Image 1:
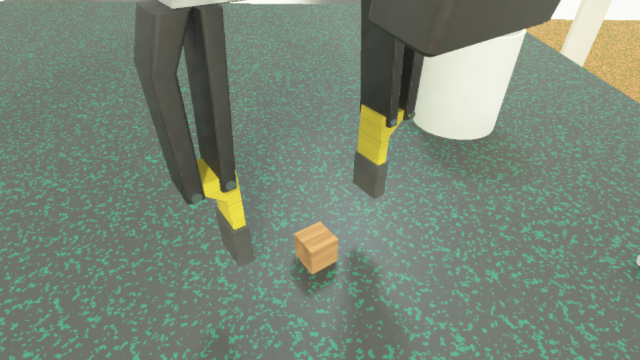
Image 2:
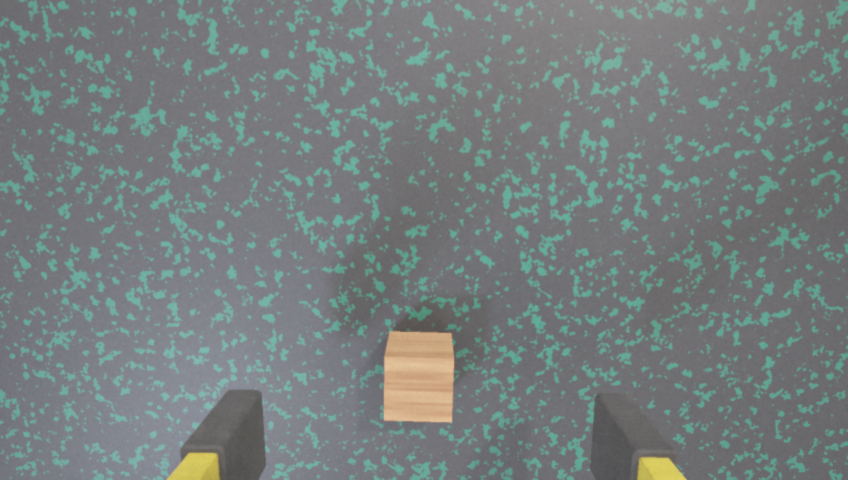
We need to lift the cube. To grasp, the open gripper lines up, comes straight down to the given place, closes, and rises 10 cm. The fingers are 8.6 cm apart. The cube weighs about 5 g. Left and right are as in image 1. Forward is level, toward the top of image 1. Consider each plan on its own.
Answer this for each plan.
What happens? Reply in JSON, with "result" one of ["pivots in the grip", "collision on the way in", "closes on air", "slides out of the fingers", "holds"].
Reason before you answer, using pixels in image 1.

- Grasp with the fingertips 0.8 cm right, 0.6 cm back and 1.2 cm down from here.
Open fingertips: [261, 269] and [374, 210]
Their height above the table: 2.5 cm
Way in: clear.
Between the pads: nothing. They close 0.5 cm short of it.
Answer: {"result": "closes on air"}

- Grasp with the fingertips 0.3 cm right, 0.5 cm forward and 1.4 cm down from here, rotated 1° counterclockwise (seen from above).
Open fingertips: [256, 257] and [364, 201]
Their height above the table: 2.3 cm
Way in: clear.
Between the pads: nothing. They close 0.3 cm short of it.
Answer: {"result": "closes on air"}
